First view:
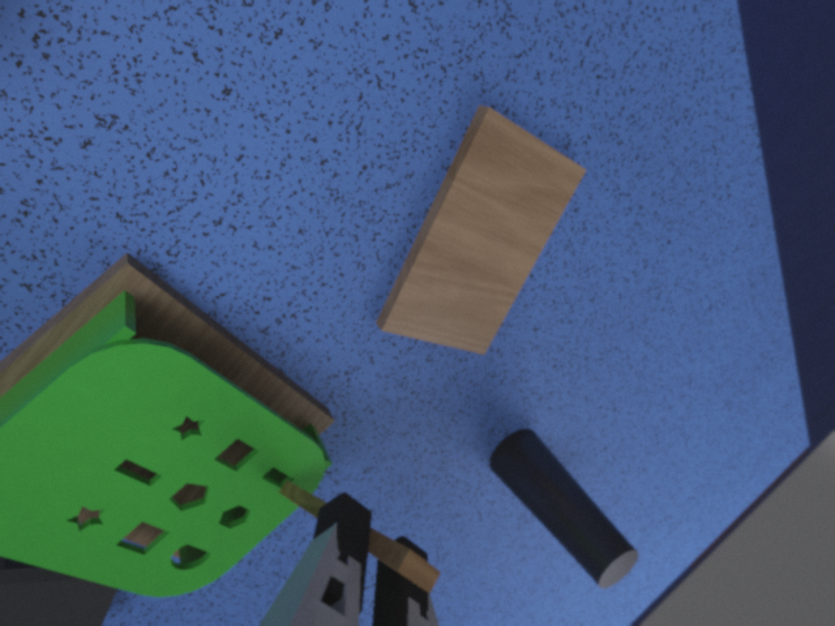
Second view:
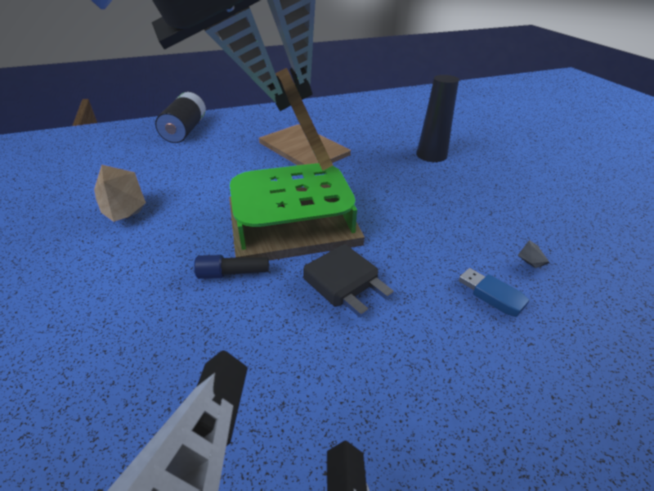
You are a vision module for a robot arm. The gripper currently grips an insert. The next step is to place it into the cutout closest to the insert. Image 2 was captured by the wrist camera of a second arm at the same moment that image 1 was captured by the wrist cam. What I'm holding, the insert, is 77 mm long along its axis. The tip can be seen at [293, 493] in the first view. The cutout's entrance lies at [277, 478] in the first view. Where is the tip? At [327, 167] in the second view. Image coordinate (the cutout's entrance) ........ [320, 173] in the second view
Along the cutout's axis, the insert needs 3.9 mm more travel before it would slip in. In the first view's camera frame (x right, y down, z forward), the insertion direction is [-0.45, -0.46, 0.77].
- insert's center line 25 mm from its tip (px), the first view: [321, 511]
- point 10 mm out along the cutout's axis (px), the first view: [285, 501]
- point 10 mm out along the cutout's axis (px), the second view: [320, 161]
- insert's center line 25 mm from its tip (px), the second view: [313, 137]
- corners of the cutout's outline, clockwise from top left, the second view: [313, 172], [325, 170], [326, 173], [314, 175]
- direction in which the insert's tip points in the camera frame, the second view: [0.44, 0.85, 0.27]
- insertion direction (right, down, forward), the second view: [0.00, 0.77, 0.64]
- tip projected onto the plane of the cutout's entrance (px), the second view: [327, 172]
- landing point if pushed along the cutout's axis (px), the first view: [290, 485]
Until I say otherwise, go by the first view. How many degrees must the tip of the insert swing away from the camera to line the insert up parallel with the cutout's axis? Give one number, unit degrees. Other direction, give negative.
-32
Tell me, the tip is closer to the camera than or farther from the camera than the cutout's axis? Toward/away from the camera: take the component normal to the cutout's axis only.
farther
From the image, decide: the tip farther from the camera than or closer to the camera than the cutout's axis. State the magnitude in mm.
5 mm farther
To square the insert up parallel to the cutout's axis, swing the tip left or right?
right
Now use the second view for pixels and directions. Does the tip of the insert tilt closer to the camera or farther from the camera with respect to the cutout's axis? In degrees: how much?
22 degrees closer
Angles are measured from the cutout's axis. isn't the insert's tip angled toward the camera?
yes
